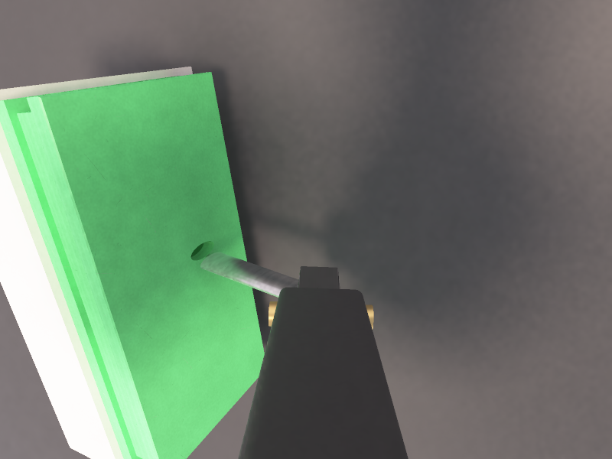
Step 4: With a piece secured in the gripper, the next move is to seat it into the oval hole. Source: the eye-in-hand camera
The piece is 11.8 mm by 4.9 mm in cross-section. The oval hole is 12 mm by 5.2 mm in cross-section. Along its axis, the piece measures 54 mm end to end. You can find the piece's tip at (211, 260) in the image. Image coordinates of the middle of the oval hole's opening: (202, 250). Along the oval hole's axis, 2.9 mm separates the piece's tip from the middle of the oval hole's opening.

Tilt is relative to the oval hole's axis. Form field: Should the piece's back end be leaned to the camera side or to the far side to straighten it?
The back end should be leaned 5.6° to the camera side.

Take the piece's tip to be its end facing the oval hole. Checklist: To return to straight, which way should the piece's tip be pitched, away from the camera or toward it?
The tip should be pitched 5.6° away from the camera.

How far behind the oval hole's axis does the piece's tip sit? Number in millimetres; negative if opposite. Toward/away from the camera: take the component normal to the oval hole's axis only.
2

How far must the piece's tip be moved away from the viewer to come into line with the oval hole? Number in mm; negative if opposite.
-2

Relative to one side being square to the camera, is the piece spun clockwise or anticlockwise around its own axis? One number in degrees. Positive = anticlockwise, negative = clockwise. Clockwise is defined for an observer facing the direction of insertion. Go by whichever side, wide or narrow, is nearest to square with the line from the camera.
32.0

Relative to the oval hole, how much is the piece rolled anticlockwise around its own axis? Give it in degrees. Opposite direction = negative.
-6.4

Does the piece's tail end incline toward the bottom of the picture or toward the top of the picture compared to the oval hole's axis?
Down

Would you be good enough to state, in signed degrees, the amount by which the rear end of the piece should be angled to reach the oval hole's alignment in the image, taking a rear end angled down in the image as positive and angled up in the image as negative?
-9.6°
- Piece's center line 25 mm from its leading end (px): (272, 282)
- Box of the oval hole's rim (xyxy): [191, 241, 214, 260]
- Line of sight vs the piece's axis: 55.5°
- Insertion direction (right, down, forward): [-0.87, -0.08, 0.49]
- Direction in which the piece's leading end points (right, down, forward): [-0.88, -0.26, 0.41]
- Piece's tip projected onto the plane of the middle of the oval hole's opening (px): (205, 259)
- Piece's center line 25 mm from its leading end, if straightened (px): (271, 269)
